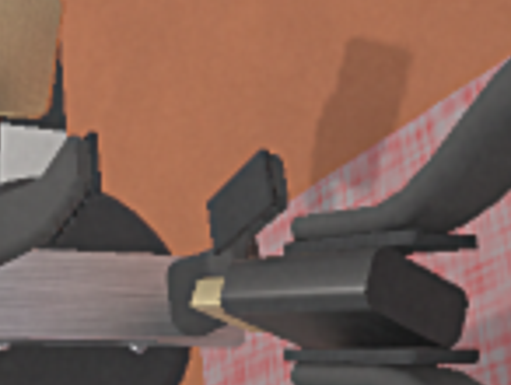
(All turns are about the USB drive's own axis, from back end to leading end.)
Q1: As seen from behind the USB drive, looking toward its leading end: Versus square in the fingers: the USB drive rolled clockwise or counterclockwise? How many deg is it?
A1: 20° clockwise
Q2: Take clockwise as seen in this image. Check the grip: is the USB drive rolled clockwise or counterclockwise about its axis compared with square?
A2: Clockwise
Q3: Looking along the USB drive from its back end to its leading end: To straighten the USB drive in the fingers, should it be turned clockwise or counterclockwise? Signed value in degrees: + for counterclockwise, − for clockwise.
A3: 20
